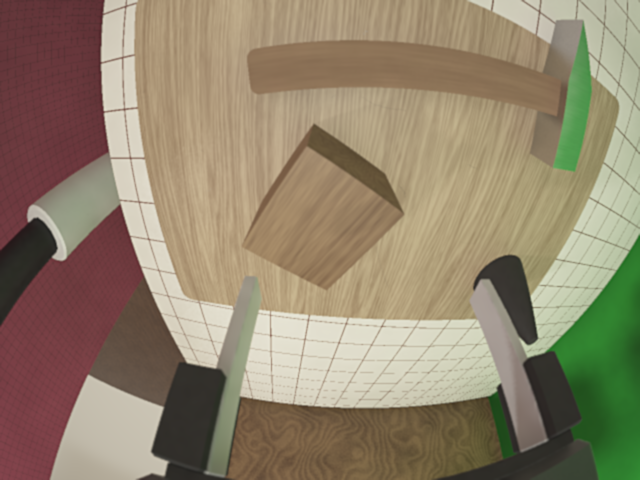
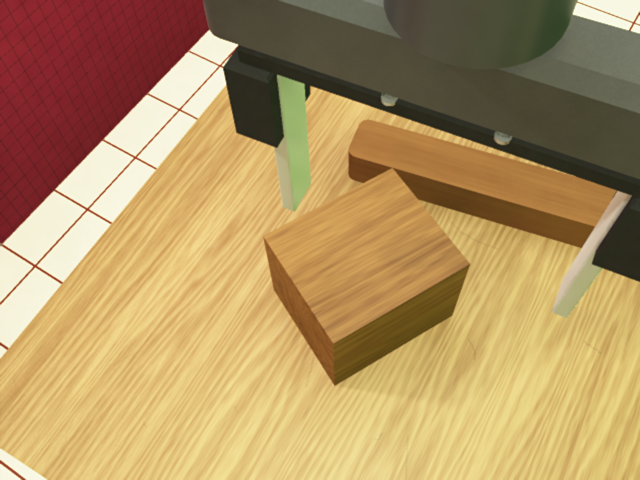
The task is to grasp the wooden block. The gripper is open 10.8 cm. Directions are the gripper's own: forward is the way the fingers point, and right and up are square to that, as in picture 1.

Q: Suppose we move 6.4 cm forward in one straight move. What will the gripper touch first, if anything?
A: The wooden block

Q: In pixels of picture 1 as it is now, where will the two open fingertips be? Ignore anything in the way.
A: [280, 216] and [437, 222]

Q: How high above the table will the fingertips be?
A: 3.2 cm

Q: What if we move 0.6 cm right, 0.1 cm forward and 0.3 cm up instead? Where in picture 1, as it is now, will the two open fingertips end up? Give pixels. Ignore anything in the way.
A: [271, 282] and [484, 284]

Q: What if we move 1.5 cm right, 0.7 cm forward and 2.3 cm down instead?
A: [294, 308] and [475, 307]

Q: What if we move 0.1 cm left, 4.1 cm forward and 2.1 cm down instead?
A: [275, 263] and [438, 267]

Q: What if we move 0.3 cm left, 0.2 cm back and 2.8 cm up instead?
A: [242, 241] and [492, 249]

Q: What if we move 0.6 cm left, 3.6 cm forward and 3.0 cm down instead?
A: [267, 279] and [429, 282]

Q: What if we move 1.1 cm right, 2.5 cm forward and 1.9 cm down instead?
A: [292, 279] and [463, 281]

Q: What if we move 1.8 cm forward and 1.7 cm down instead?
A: [270, 286] and [452, 288]

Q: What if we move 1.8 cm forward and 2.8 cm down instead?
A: [272, 298] and [446, 300]
